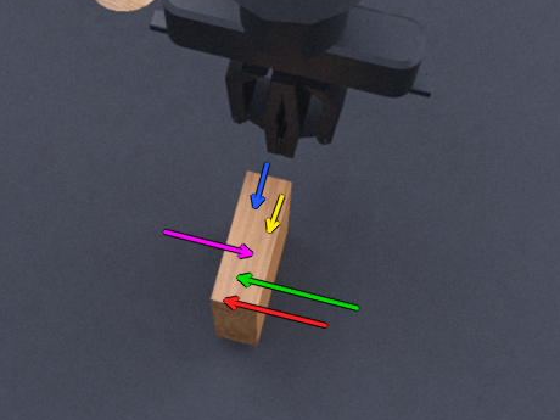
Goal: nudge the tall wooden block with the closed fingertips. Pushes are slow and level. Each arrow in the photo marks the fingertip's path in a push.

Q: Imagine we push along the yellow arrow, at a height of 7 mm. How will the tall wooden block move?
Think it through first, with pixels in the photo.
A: The push goes from [282, 196] to [269, 230].
In the photo, it goes mostly down.
The center of mass is at [252, 262]. Projected to the push's height, it's at [252, 279].
The push's line passes through the center of mass.
Pushing down, through the center of mass, slides it with almost no turn.
Answer: It slides along with almost no turn.
